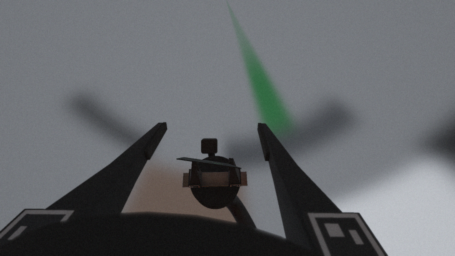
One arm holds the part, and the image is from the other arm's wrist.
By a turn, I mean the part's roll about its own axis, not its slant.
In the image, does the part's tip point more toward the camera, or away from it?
toward
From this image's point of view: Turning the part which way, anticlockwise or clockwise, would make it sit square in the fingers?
anticlockwise
